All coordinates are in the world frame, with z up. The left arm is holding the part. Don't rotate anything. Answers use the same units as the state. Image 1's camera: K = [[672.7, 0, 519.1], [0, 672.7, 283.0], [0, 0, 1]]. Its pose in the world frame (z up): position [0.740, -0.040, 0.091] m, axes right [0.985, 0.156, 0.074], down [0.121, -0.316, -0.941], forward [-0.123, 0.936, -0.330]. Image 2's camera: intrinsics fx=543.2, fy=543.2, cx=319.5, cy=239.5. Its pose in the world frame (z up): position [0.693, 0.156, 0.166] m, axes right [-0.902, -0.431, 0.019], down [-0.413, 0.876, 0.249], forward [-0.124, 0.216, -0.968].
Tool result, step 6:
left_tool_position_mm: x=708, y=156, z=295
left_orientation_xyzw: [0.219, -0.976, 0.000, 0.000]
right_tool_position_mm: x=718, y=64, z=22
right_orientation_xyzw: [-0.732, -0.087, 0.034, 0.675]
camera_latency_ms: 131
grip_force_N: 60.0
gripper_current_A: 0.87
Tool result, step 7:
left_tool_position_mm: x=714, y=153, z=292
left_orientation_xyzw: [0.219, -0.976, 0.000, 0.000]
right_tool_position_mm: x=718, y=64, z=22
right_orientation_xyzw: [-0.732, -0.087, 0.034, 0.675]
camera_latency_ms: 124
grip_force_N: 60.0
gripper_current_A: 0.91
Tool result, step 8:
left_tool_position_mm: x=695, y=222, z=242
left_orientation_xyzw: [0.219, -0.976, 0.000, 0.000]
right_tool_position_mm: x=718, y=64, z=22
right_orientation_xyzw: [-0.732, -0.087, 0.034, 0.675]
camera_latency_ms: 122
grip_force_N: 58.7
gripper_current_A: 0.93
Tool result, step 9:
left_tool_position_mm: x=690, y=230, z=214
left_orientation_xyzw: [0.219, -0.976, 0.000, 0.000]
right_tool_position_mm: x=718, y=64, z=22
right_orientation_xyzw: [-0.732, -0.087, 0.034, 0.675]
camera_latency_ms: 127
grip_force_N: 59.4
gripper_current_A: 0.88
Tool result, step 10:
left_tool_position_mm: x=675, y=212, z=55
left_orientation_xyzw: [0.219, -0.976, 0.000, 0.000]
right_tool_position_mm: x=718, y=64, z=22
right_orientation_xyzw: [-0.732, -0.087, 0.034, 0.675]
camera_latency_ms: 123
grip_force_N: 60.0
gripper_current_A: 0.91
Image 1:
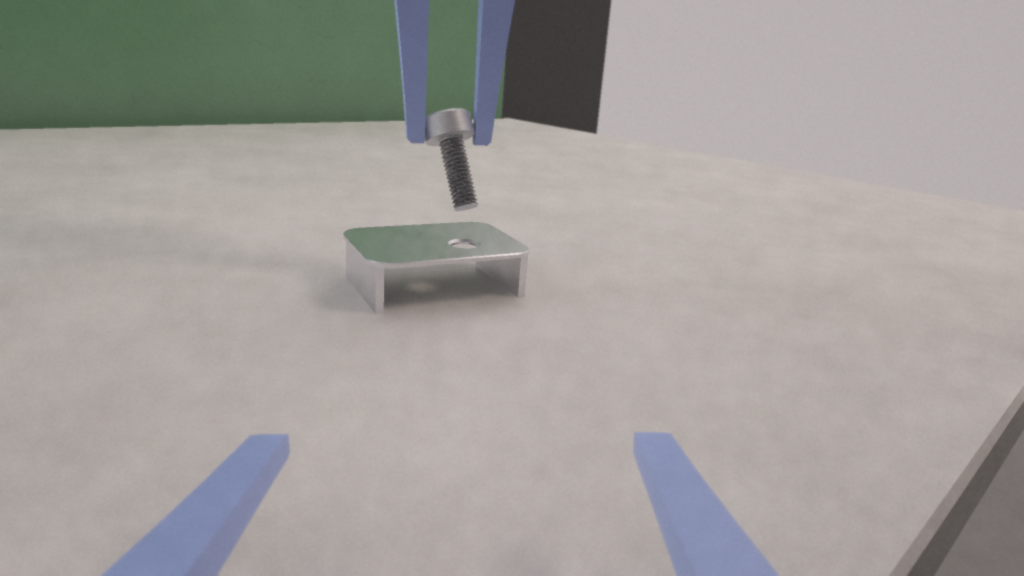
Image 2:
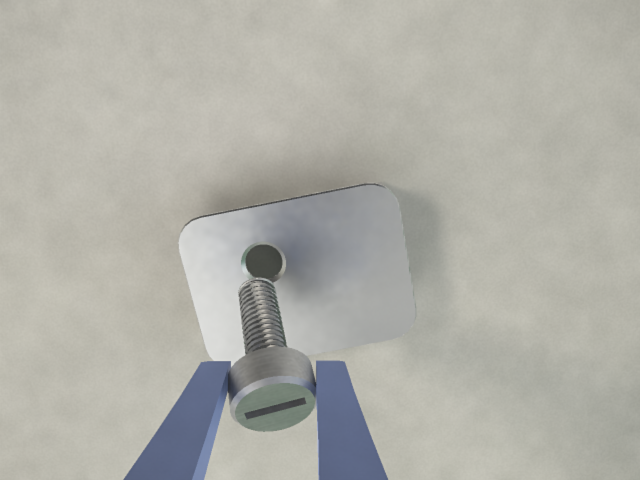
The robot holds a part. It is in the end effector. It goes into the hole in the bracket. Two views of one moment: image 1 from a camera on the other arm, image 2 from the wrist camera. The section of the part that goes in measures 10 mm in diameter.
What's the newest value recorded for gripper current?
0.91 A

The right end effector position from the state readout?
x=718, y=64, z=22
